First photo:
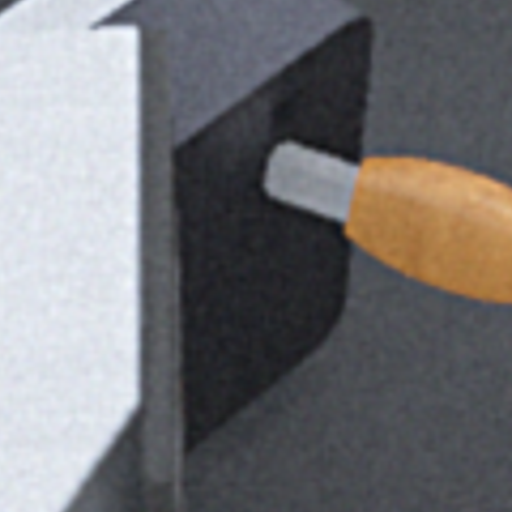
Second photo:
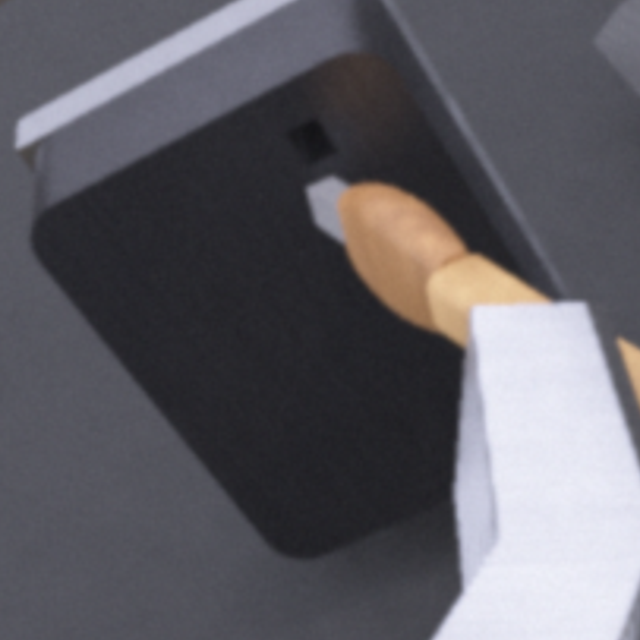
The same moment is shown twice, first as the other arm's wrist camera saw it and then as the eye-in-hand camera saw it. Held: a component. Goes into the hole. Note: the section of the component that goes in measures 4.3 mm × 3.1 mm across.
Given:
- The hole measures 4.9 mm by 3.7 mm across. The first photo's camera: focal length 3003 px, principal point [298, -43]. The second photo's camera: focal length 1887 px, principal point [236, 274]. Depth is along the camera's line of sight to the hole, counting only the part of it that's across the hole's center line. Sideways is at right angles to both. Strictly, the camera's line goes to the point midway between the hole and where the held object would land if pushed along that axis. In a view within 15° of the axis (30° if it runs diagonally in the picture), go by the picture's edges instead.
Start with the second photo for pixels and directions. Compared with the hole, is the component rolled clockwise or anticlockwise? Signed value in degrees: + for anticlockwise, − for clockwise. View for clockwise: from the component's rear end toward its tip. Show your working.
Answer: Across its tip, its midline runs from [310, 201] to [330, 193]
Matched to the hole, that would run from [312, 204] to [329, 190]
So it's rolled about 18° clockwise
Answer: -18
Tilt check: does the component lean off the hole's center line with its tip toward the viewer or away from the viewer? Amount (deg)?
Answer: Away, 10 deg
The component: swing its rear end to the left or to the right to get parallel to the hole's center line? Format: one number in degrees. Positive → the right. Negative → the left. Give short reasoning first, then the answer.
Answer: Tip at [320, 197]
30 mm back along its center line: [465, 296]
If it were straight, that would be at [346, 374]
The difference has a component of 128.2 px to the right
At about 10.8 px/mm, that's 128.2 / 10.8 = 11.9 mm
Its rear end leans asin(11.9 / 30) = 23° that way, so its tip points to the left
Answer: -23
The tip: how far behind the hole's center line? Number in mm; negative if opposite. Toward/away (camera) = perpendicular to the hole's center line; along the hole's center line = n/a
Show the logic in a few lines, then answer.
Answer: The second photo: tip at [320, 197], hole at [312, 142]
The first photo: tip at [271, 166], hole at [285, 112]
Let g be the gap along the axis, d the offset away from the second photo's camera, and s the offset to the right in the second photo
s ≈ 0.0 mm
In the second photo it looks 5.9 mm out along the axis: 0.53 g + 0.85 d = 5.9
In the first photo it looks 2.5 mm out along the axis: 0.92 g + 0.26 d + 0.3 s = 2.5
Solving: g = 0.9 mm, d = 6.4 mm
Answer: 6.4
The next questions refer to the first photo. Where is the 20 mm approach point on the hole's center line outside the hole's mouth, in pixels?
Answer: [432, 244]
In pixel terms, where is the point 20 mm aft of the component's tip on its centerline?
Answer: [466, 234]
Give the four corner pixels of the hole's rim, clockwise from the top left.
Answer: [272, 107], [300, 86], [298, 116], [270, 137]
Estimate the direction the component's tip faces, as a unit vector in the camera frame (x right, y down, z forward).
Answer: [-0.93, -0.31, 0.20]
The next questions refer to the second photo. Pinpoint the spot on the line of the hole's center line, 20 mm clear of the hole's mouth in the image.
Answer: [328, 252]
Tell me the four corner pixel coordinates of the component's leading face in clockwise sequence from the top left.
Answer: [307, 187], [327, 178], [334, 207], [314, 215]
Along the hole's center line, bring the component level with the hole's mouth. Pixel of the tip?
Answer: [320, 193]
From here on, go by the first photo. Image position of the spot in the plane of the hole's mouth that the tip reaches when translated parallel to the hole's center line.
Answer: [265, 160]
